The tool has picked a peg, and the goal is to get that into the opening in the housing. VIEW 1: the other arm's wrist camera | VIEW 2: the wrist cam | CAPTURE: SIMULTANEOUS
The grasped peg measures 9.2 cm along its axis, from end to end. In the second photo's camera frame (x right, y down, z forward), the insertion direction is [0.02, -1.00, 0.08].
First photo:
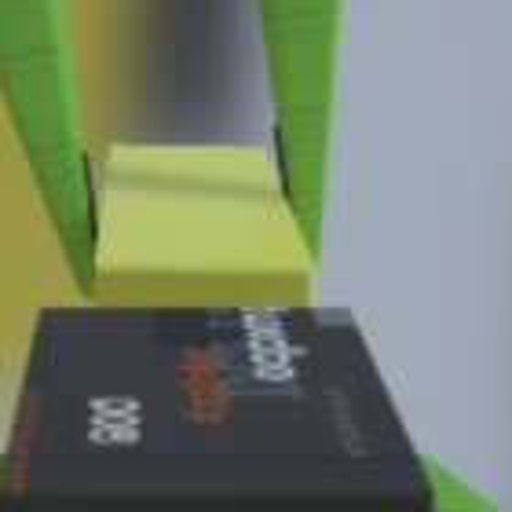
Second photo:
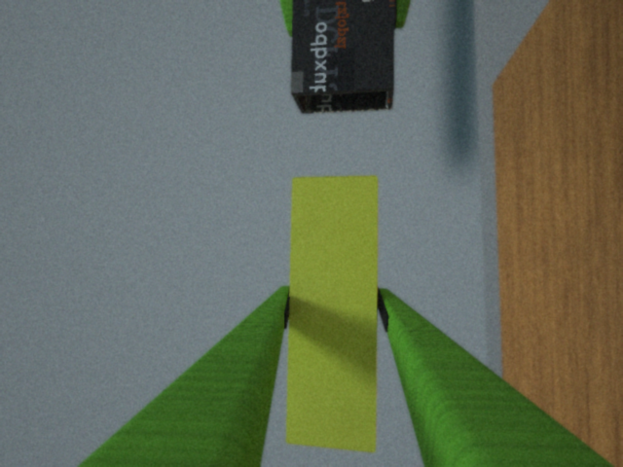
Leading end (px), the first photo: [203, 313]
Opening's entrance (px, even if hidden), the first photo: [193, 384]
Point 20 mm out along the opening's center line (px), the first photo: [189, 333]
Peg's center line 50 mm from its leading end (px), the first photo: [192, 228]
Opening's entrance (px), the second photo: [343, 102]
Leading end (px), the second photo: [336, 179]
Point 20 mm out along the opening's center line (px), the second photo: [342, 155]
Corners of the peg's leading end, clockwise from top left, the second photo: [294, 176], [375, 175], [376, 182], [301, 183]
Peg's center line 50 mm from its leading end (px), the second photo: [334, 318]
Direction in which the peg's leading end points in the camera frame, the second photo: [0.02, -1.00, 0.08]
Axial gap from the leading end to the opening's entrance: 28.9 mm
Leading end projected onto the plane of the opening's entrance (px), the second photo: [337, 102]
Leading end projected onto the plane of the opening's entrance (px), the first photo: [213, 384]
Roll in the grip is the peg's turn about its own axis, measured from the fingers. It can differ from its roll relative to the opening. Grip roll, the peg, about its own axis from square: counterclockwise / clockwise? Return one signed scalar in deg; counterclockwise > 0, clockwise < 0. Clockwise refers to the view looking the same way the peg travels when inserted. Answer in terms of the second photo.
9
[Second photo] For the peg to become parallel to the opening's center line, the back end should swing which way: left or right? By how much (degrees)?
0°
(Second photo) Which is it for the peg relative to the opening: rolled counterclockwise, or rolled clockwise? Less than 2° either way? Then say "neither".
neither
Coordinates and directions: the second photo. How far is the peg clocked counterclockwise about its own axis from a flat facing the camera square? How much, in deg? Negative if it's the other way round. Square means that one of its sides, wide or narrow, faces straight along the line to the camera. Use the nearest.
7
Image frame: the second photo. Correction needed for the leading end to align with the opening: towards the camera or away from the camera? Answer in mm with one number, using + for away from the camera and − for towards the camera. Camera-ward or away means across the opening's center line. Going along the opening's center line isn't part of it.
-0.2
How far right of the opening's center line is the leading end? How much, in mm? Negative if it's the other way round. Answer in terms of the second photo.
-2.3
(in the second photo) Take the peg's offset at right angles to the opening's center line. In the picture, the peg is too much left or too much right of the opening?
Too much left
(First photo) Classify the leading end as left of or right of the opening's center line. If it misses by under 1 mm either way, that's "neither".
Right
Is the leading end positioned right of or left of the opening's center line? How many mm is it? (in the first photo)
Right, 2.3 mm
